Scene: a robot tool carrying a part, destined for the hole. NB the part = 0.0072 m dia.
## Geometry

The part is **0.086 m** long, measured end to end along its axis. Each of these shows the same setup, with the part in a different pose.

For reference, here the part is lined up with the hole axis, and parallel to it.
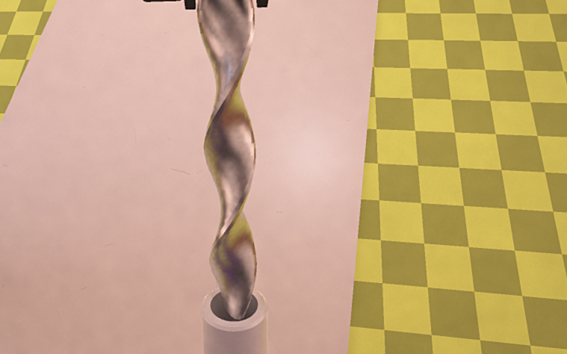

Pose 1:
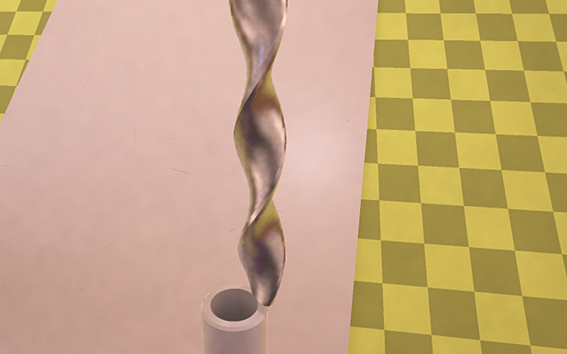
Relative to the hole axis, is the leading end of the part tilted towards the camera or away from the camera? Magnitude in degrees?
1° away

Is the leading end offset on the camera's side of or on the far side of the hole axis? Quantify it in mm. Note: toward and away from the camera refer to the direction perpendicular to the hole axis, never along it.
0.3 mm to the far side

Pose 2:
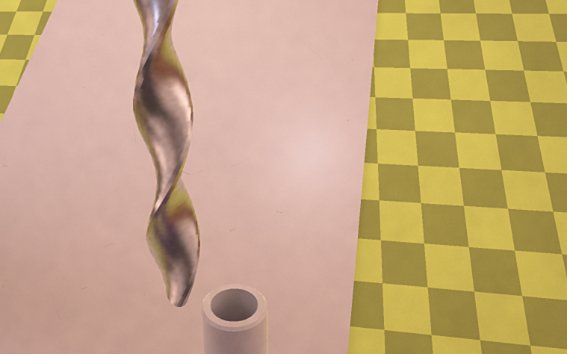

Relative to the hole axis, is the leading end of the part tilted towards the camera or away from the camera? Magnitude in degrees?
0°

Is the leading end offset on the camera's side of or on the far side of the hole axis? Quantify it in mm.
4.3 mm to the camera's side

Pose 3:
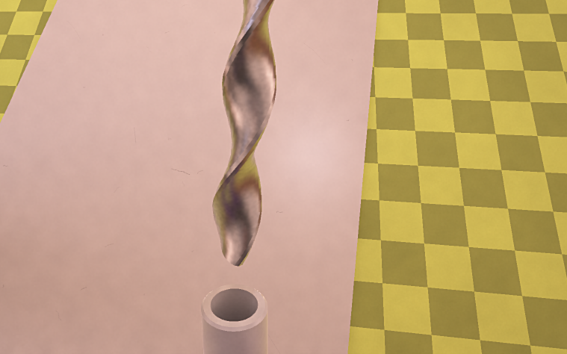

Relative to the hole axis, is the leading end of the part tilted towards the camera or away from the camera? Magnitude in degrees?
0°

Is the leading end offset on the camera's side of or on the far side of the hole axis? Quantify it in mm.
0.0 mm

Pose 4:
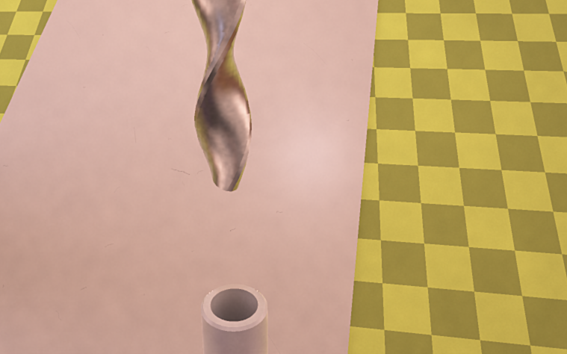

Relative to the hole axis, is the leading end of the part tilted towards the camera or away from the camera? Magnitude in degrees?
1° towards

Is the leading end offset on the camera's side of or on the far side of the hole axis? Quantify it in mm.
4.0 mm to the camera's side

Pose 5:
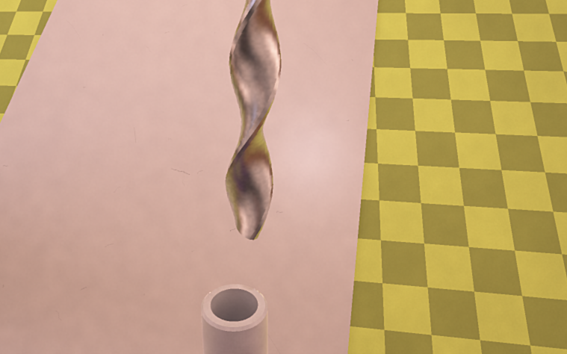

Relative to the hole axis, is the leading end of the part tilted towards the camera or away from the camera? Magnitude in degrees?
2° towards

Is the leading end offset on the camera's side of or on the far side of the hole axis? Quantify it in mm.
3.1 mm to the far side

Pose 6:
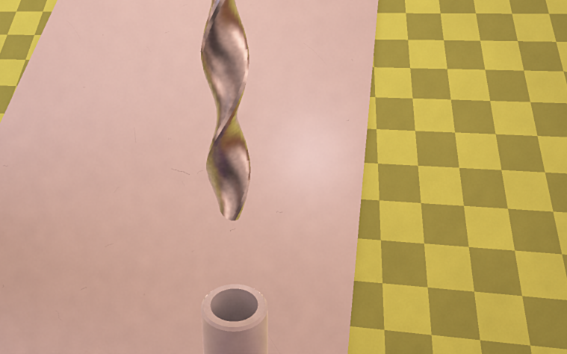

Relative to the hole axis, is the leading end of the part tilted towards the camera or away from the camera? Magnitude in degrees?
0°

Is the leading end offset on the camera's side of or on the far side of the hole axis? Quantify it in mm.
9.1 mm to the far side
